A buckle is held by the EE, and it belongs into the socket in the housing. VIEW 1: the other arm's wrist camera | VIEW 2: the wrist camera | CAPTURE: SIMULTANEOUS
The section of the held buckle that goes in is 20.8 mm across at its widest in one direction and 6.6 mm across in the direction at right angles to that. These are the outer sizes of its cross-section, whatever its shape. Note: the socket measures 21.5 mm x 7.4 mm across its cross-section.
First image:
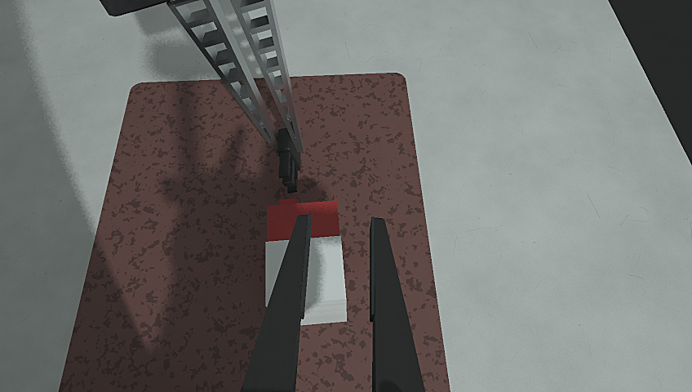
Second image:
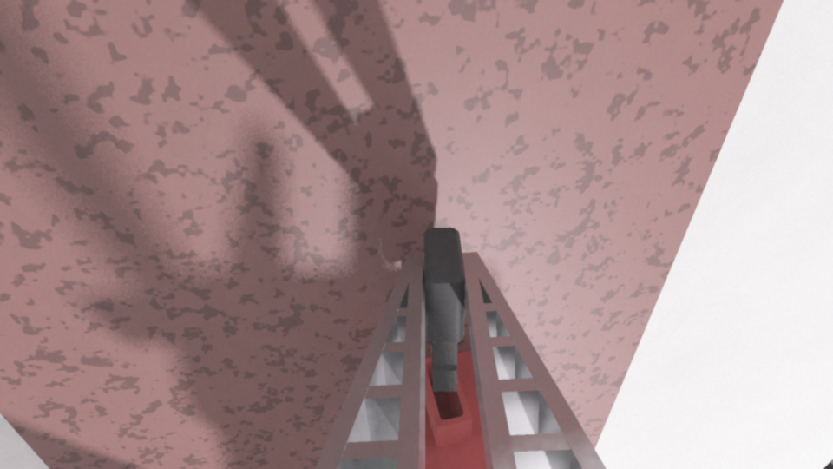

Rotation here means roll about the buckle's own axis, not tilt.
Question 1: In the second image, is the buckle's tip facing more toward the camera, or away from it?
away
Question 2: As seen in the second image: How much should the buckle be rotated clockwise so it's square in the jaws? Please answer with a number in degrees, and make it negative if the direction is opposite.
0
